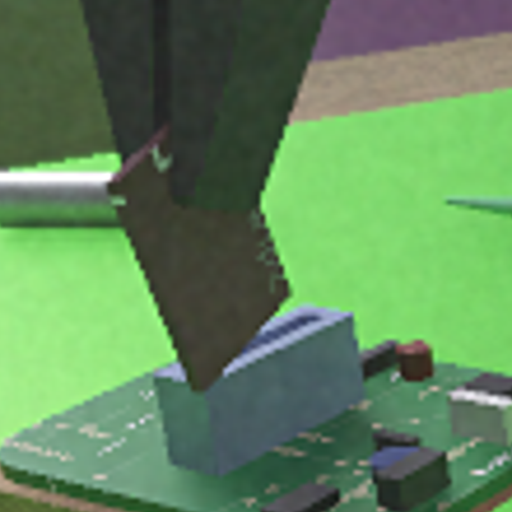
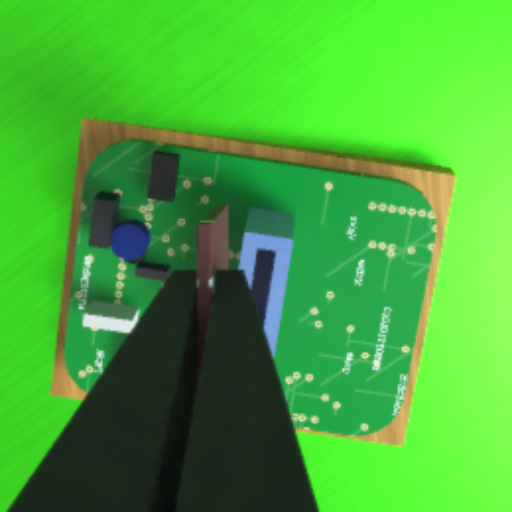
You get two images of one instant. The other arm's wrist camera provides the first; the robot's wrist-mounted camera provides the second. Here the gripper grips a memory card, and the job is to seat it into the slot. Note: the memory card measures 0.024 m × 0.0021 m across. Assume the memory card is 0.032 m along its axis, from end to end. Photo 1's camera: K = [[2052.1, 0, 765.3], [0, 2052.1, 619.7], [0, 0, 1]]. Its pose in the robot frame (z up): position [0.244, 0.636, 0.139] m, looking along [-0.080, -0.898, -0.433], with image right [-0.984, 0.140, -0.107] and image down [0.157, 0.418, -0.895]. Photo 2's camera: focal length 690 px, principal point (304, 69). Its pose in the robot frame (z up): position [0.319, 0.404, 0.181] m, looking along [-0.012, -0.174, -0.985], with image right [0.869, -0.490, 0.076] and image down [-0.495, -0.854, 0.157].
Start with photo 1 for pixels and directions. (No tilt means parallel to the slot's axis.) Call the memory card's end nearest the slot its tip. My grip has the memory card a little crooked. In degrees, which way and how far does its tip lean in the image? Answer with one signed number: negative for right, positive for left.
-10°
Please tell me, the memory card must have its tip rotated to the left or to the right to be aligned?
To the left.
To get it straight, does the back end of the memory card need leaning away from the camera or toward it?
Away from the camera
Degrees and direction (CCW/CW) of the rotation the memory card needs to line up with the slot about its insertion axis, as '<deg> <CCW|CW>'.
9 CW
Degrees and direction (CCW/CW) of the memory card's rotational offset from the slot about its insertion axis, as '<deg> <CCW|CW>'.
9 CCW
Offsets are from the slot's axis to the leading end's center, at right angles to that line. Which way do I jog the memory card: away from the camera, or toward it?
away
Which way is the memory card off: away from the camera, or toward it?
toward
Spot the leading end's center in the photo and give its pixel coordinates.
(244, 342)
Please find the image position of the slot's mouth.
(256, 342)
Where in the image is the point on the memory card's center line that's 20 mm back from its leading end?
(194, 215)
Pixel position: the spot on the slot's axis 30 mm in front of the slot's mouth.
(221, 135)
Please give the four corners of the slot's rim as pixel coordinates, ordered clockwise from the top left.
(182, 370), (306, 312), (325, 316), (202, 374)
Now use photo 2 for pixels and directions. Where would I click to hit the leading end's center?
(222, 268)
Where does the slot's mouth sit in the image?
(257, 311)
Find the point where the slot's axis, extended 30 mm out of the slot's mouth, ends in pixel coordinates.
(243, 407)
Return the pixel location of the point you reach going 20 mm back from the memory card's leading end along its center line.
(212, 291)
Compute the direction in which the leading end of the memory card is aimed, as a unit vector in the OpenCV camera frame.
[-0.03, 0.11, 0.99]
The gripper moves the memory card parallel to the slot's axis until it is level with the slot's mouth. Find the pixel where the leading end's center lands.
(225, 258)
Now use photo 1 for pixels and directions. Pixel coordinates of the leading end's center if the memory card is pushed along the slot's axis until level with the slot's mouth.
(249, 373)
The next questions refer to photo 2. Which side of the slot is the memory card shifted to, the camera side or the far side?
The camera side, 9 mm.
